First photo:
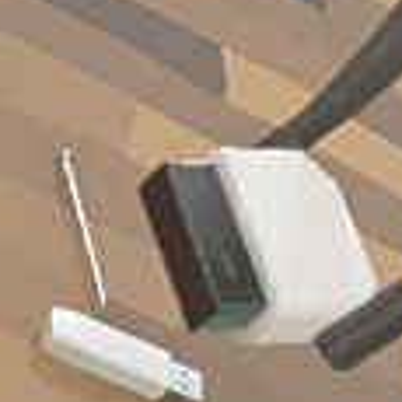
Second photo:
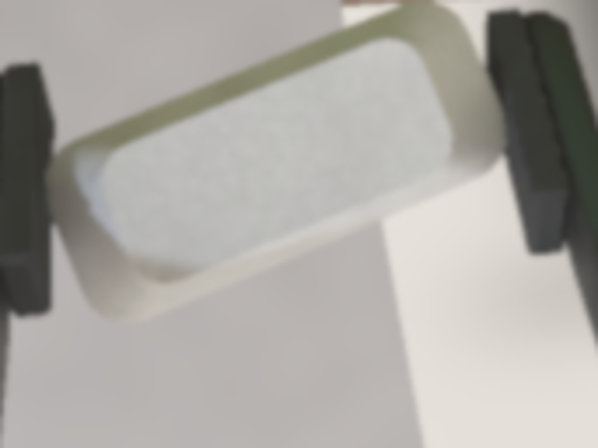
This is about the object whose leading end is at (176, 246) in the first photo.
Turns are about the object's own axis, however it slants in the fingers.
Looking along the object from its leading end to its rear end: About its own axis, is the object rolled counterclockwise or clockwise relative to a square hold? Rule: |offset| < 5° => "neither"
clockwise
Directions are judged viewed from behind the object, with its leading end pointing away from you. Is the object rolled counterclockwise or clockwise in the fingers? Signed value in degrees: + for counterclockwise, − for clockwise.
16.1
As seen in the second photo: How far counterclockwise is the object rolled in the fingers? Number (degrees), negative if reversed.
16.1
